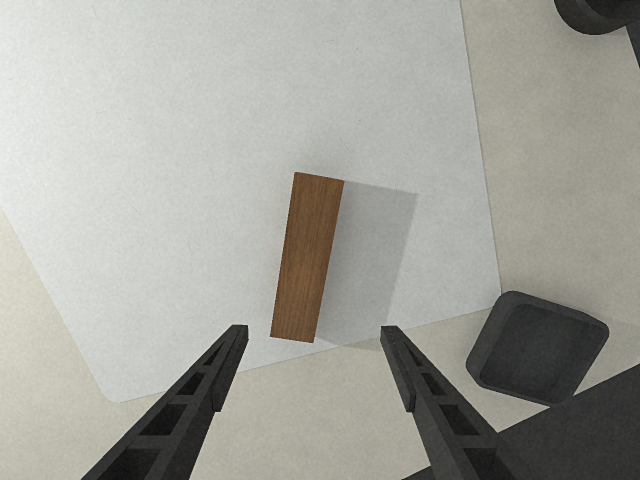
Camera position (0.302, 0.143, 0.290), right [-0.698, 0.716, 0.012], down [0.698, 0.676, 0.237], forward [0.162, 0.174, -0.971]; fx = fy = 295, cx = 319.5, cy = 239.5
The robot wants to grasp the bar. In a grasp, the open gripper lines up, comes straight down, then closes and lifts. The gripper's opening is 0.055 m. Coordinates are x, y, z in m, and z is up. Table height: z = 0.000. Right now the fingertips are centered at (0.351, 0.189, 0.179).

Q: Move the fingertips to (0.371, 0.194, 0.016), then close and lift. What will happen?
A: It's held firmly, and lifts cleanly.
